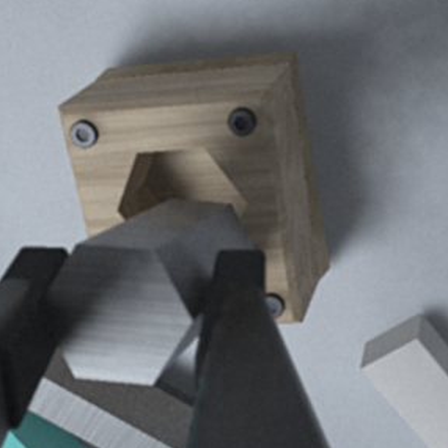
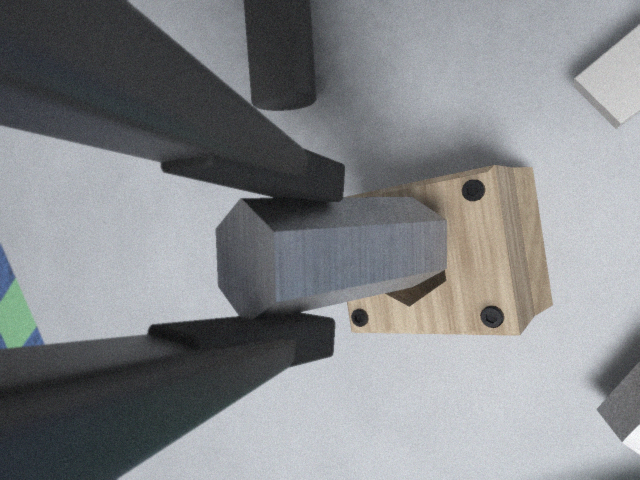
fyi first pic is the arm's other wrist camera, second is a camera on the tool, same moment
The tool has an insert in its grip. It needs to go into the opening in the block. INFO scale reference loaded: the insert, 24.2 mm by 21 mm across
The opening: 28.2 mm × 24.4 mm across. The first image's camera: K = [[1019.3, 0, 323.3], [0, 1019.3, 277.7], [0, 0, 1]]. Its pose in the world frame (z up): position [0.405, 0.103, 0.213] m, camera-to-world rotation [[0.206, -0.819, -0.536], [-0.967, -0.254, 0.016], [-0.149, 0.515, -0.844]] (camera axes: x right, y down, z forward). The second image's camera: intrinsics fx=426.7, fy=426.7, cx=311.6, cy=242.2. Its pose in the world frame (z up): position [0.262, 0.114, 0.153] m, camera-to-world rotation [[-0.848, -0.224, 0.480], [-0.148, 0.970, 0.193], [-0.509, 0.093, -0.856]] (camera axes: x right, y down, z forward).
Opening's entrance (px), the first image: (180, 206)
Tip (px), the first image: (200, 252)
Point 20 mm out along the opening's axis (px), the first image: (150, 245)
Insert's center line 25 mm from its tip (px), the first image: (165, 278)
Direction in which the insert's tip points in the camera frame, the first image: [0.13, -0.21, 0.97]
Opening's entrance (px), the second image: (402, 259)
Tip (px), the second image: (412, 242)
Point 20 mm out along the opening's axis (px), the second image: (368, 270)
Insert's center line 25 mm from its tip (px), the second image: (345, 250)
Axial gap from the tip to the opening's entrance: 7 mm
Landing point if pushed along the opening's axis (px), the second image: (423, 239)
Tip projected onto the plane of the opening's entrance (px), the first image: (209, 238)
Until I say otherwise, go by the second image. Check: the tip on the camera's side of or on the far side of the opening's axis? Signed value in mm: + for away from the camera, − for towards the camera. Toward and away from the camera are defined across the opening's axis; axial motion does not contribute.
-8
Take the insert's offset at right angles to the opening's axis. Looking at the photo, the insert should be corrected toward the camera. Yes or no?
No
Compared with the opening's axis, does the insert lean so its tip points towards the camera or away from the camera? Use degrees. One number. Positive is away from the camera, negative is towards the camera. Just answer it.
-12
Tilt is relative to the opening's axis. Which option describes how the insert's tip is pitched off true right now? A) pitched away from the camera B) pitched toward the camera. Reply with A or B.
B
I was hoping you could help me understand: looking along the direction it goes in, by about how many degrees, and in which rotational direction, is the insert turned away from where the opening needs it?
8° clockwise
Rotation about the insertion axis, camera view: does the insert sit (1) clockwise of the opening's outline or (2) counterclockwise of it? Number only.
1
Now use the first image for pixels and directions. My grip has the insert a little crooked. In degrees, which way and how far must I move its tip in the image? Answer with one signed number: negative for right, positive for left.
-2°
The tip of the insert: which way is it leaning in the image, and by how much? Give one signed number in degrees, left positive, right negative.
2°
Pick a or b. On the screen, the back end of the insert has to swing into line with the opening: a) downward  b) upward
a
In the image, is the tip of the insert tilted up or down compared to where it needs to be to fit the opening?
down
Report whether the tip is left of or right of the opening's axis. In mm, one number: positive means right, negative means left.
6
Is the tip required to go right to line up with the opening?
No
